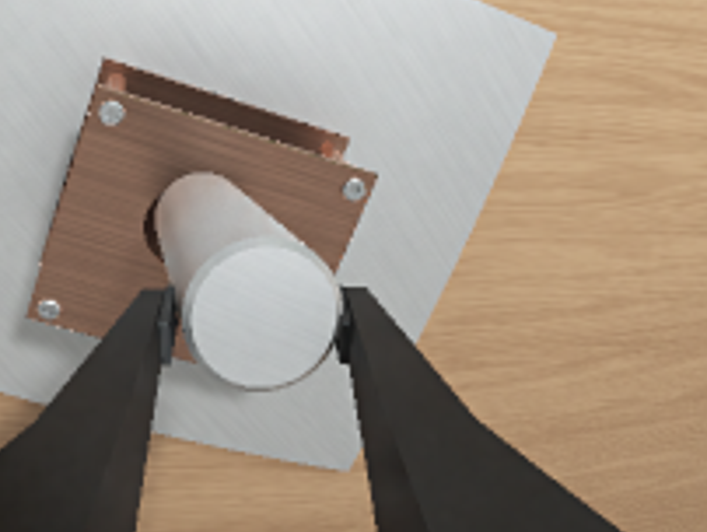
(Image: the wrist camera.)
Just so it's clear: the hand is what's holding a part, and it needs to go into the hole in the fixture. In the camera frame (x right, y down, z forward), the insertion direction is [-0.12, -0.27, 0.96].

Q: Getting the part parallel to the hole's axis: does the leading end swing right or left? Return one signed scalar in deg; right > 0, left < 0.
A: 4
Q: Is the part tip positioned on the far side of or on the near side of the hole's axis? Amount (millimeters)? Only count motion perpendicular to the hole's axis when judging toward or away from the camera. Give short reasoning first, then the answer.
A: Leading end at (201, 218), hole at (192, 228)
Gap along the axis ≈ 3.8 mm
Pushed straight in, it lands at (200, 212)
Its miss has a component of 13.9 px to the near side
Scale that way ≈ 3.43 px/mm
Offset = 13.9 / 3.43 = 4.1 mm
Final answer: near side, 4.1 mm
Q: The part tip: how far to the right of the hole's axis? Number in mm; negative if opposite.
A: 2.7
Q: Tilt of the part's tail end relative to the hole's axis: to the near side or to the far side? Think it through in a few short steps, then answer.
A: Leading end at (201, 218)
50 mm back along its center line: (225, 256)
If it were straight, that would be at (218, 314)
The difference has a component of 52.1 px to the near side
At about 4.29 px/mm, that's 52.1 / 4.29 = 12.1 mm
Its tail end leans asin(12.1 / 50) = 14° that way, so its leading end points to the far side
Final answer: near side
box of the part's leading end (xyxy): [159, 177, 242, 259]
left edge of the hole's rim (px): (144, 235)
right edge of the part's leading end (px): (242, 211)
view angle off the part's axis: 11°
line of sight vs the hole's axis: 24°
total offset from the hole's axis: 4.9 mm
